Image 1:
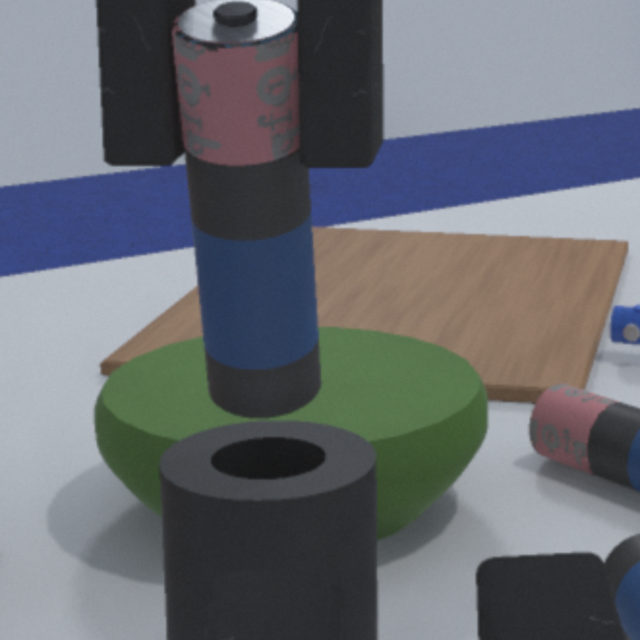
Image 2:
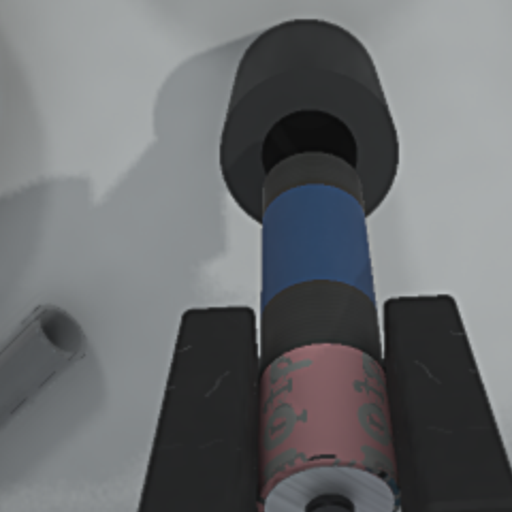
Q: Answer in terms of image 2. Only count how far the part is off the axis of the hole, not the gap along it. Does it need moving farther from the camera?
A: No.
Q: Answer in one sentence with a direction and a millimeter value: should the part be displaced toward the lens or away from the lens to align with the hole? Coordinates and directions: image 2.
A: It should be displaced 1.7 mm toward the lens.
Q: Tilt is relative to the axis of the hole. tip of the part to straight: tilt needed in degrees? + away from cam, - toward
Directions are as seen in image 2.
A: +16.2°
